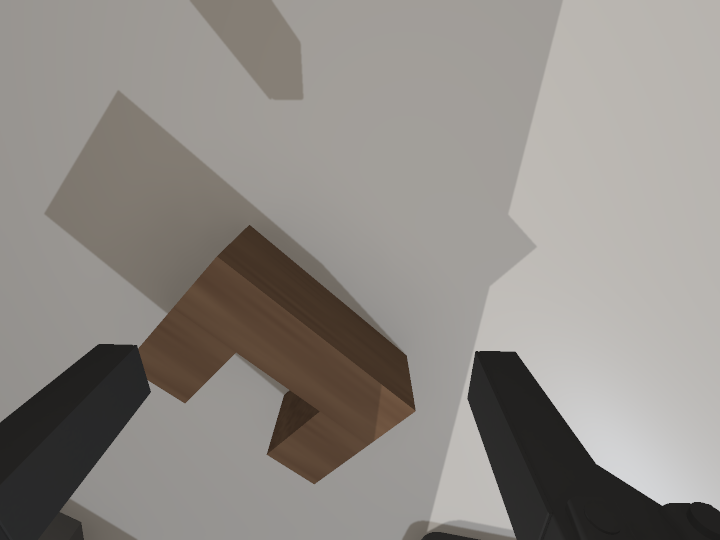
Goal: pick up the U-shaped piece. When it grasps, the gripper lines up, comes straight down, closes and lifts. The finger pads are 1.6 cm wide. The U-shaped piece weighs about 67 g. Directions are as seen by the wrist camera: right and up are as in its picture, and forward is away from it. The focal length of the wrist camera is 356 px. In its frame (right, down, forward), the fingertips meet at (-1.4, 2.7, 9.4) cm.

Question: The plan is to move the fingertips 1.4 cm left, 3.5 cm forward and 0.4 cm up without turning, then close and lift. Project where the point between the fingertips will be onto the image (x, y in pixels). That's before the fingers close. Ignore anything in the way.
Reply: (283, 333)

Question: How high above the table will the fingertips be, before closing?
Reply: 1.9 cm

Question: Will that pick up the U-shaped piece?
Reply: No

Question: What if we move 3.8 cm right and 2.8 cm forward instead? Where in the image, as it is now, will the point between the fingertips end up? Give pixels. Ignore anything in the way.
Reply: (430, 348)
